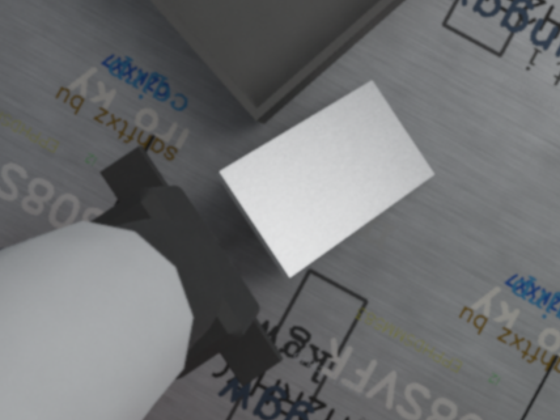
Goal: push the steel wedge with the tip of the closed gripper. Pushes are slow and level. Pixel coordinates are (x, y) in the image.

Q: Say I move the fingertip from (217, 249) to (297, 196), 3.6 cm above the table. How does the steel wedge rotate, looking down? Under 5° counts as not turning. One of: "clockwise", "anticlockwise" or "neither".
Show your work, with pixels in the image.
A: In the image, it goes mostly right.
The center of mass is at (311, 188).
The push's line passes through the center of mass.
Pushing right, through the center of mass, slides it with almost no turn.
Answer: neither
